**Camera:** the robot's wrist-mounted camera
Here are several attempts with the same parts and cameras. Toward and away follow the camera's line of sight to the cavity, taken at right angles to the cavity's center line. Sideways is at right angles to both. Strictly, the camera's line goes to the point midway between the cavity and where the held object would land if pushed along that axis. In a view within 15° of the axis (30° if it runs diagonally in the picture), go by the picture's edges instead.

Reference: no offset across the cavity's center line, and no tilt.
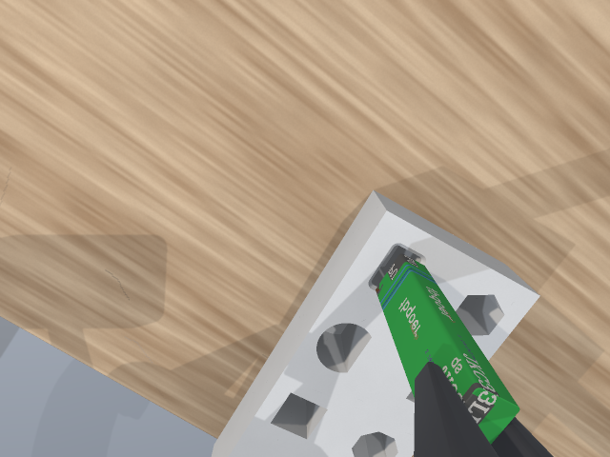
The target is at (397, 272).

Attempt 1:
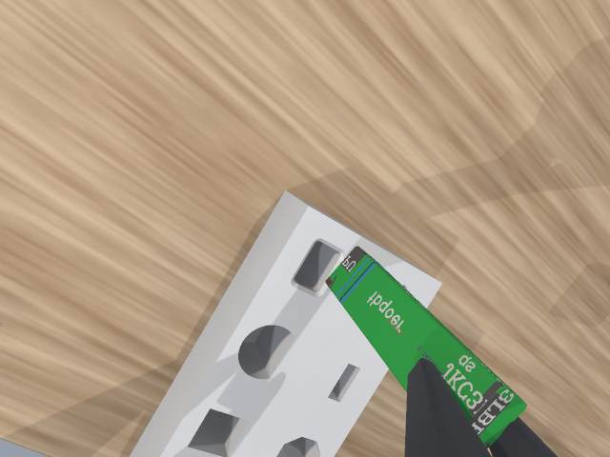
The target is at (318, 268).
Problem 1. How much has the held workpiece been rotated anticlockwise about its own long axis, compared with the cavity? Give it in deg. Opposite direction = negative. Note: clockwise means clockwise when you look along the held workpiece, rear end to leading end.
-9

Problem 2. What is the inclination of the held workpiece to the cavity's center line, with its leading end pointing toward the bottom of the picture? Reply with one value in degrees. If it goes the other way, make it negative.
-6

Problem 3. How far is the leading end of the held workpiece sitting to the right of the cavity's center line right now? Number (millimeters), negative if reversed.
9.1

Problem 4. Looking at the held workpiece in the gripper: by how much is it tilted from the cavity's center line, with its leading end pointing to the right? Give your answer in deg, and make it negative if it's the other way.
0

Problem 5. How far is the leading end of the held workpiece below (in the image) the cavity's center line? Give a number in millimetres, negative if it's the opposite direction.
-2.9
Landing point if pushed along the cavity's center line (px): (337, 260)

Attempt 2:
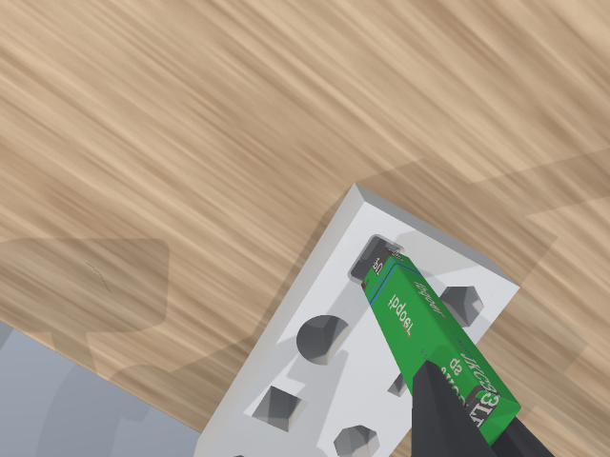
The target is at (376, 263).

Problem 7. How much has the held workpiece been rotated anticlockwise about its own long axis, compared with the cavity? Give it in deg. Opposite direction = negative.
2

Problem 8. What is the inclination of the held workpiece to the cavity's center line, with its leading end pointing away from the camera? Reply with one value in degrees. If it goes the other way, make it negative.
-4

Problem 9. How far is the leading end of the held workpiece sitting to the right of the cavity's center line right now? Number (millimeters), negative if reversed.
2.1

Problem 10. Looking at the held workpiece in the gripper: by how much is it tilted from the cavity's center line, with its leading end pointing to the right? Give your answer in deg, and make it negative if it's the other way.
-3

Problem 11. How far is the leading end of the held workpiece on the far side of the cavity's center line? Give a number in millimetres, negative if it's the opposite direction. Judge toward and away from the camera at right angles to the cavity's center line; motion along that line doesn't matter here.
1.6
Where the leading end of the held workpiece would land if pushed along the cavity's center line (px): (381, 264)

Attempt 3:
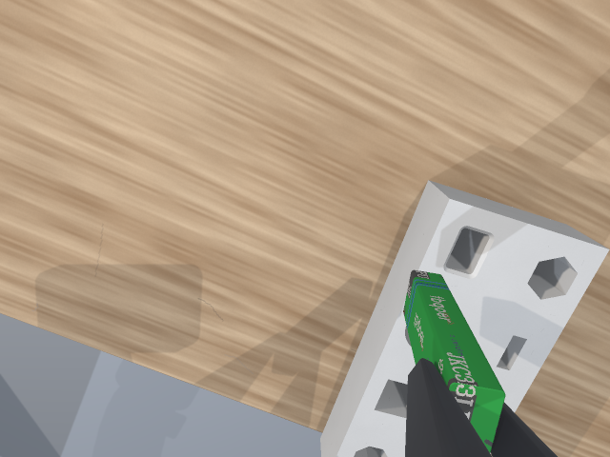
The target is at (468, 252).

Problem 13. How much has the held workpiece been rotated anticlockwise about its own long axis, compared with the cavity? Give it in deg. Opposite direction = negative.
11

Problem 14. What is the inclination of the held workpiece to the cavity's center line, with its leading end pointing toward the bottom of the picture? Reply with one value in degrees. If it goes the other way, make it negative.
6

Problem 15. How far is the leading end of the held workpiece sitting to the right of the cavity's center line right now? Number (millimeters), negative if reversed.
-27.1

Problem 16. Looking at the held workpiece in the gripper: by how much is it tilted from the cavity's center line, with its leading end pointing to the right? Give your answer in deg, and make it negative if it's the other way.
7

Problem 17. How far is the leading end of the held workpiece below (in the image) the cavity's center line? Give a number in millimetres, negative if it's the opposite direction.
9.5
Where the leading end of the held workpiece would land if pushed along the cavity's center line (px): (410, 271)

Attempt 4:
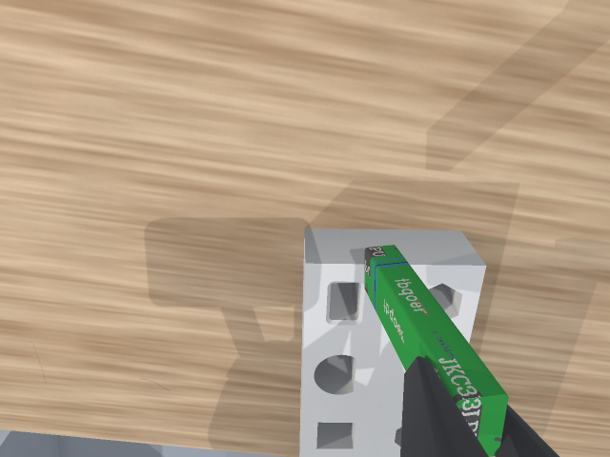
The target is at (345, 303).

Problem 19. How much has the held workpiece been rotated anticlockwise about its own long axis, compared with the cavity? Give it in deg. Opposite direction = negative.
4

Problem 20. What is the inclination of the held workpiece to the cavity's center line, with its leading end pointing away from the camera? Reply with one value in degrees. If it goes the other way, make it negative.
1

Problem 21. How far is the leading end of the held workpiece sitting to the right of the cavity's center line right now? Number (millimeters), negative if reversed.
18.6

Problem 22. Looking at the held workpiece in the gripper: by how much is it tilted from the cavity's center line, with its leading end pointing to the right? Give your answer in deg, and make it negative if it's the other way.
-7

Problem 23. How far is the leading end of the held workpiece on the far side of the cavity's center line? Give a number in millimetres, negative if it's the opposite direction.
-23.6
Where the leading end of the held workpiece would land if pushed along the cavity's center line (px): (375, 253)

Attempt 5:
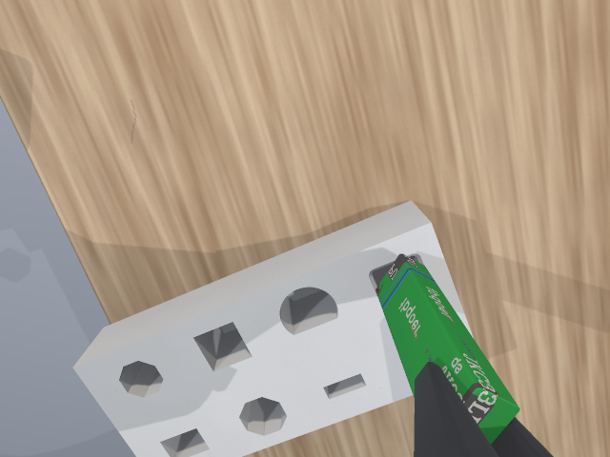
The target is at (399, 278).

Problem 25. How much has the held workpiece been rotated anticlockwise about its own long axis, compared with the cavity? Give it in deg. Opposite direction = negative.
37

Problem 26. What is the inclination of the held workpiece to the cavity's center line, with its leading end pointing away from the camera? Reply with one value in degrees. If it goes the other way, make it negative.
0

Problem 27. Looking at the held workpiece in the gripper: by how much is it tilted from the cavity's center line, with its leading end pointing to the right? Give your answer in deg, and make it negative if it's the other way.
0

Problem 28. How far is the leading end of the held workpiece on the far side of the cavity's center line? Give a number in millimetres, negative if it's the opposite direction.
-4.8
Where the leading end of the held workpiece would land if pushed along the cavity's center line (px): (395, 269)

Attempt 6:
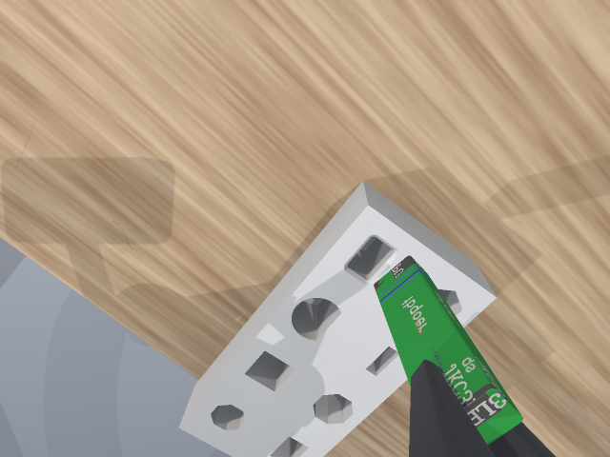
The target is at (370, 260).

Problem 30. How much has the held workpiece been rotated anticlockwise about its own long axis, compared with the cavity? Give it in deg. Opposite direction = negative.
-10

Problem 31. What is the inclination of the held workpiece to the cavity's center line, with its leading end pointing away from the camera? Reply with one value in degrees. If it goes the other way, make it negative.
5

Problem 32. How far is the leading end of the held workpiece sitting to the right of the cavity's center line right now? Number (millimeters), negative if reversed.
11.3

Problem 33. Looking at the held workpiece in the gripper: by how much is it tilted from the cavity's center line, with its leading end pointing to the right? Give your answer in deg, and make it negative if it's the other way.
-5

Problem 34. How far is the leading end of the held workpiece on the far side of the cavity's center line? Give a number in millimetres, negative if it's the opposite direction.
-2.9
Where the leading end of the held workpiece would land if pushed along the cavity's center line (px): (392, 250)

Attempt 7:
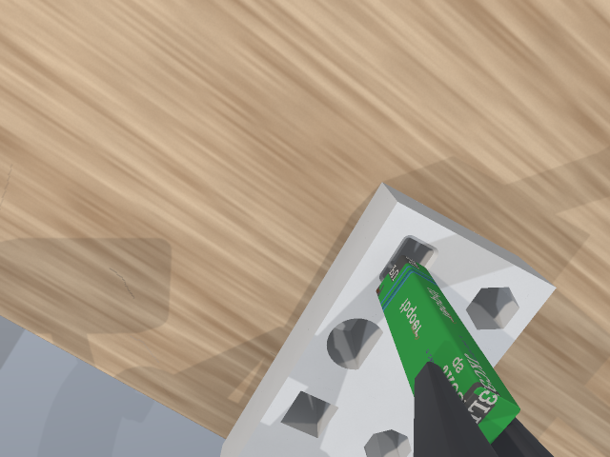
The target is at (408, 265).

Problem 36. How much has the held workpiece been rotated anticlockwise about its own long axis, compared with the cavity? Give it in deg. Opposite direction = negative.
-3

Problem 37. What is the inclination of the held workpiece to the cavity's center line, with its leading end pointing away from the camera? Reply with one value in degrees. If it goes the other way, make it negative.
1

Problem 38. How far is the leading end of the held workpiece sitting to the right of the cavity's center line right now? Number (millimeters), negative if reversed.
-5.9

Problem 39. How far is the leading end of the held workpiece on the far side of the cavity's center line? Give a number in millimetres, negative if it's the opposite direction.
3.3
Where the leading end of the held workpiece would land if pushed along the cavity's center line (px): (399, 277)
